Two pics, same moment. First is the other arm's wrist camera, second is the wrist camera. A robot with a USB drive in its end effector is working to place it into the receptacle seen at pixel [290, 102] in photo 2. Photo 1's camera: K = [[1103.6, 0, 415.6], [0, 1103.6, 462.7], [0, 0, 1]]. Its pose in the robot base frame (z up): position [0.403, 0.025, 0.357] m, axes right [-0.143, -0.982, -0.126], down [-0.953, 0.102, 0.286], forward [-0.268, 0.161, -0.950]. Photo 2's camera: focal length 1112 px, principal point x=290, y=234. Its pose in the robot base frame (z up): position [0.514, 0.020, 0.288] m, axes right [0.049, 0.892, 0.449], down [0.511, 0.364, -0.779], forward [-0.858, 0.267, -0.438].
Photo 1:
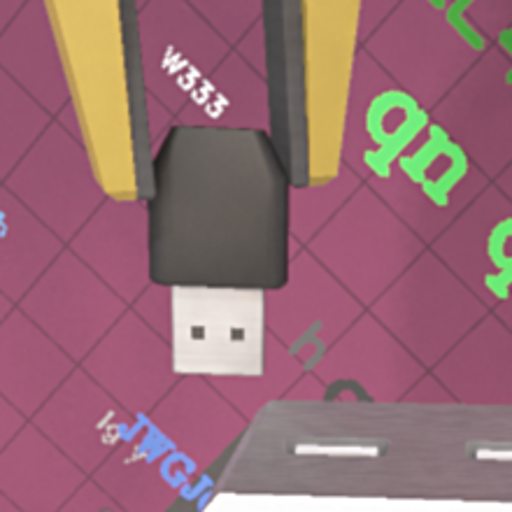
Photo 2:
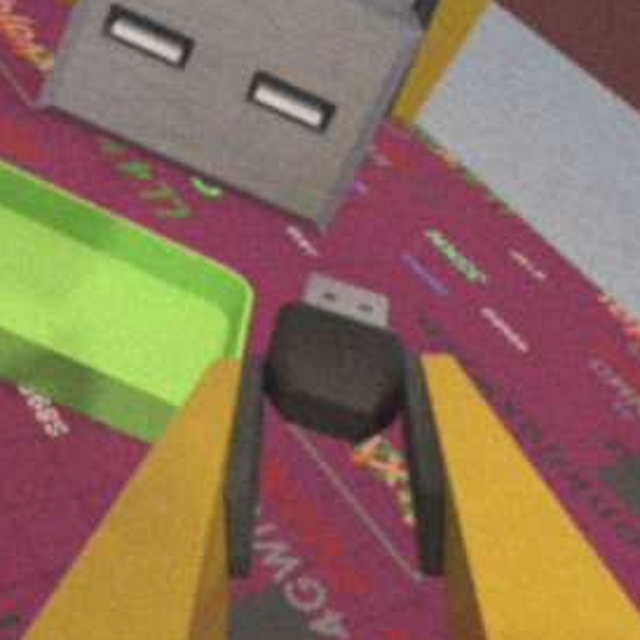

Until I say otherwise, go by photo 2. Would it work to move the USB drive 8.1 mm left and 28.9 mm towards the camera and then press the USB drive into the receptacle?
No. Tilt the USB drive's rear end 5.0° right and 4.1° towards the camera, pivoting on its tip. Twist it 7.2° clockwise, as seen from its rear end. Then make that move, and guide it straight in.
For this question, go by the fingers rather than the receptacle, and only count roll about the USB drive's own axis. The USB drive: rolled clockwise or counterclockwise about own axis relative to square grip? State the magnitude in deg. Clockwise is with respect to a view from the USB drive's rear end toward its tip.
18.9° clockwise
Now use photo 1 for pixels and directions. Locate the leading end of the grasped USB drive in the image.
x=220, y=370
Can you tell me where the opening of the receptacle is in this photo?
x=335, y=445
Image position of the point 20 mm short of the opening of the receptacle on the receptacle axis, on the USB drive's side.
x=328, y=278
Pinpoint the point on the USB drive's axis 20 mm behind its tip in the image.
x=219, y=222
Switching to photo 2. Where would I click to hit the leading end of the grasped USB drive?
x=345, y=297
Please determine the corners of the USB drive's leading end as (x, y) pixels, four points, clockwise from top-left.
x=310, y=271, x=388, y=297, x=378, y=322, x=301, y=297
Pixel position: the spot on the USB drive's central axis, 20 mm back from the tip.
x=334, y=367
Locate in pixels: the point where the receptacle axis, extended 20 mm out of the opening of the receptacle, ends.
x=286, y=140
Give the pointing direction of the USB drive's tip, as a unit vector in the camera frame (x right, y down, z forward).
[0.12, -0.40, 0.91]
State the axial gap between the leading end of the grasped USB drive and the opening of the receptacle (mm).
0.7
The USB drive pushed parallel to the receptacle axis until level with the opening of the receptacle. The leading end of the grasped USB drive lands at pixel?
x=345, y=295
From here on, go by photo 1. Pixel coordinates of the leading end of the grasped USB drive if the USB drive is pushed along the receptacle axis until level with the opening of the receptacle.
x=220, y=375
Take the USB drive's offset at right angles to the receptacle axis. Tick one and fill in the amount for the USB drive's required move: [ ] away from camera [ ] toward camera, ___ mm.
Toward camera, 26.6 mm
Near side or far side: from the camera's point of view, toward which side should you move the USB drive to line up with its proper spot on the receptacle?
Near side
